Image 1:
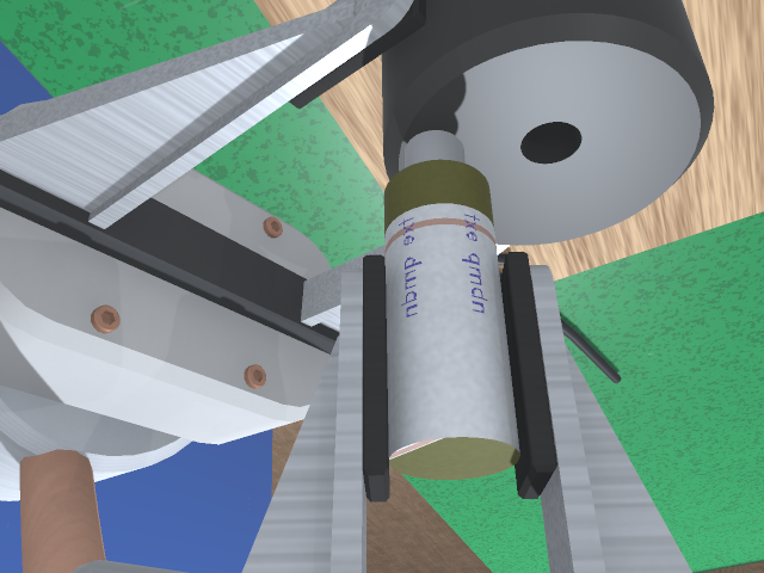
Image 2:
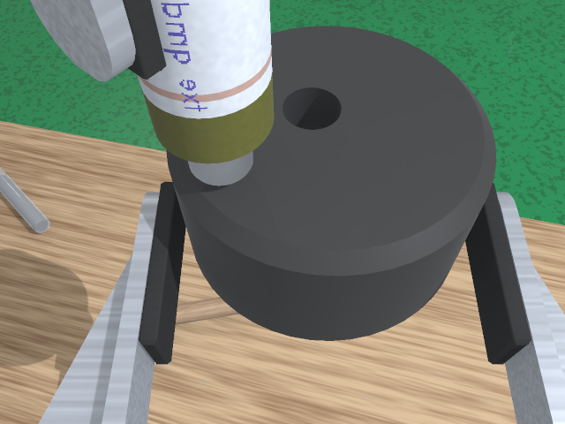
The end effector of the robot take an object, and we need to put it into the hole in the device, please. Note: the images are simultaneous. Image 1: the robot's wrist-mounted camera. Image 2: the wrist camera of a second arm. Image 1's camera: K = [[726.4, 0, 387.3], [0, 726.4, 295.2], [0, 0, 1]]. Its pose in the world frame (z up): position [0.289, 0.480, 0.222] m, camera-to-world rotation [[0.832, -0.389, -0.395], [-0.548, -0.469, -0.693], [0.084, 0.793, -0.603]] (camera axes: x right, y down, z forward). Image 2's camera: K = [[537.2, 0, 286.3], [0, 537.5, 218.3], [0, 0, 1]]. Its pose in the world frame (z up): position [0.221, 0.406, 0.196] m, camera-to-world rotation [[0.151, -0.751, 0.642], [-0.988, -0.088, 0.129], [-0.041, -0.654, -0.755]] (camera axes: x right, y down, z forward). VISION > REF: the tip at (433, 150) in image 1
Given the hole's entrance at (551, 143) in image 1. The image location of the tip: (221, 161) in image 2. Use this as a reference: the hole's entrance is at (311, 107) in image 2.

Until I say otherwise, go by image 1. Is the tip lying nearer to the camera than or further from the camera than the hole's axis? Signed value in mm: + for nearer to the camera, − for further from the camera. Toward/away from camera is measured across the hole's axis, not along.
4.1
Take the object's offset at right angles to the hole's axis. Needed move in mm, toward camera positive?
-4.1 mm
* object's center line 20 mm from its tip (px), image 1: (442, 286)
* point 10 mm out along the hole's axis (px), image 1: (562, 205)
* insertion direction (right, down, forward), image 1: [-0.02, -0.85, 0.52]
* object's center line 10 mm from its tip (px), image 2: (210, 97)
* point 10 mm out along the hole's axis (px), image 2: (314, 44)
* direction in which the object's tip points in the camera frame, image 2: [0.01, 0.56, 0.83]
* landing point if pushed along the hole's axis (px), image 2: (223, 171)
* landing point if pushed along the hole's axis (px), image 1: (433, 139)
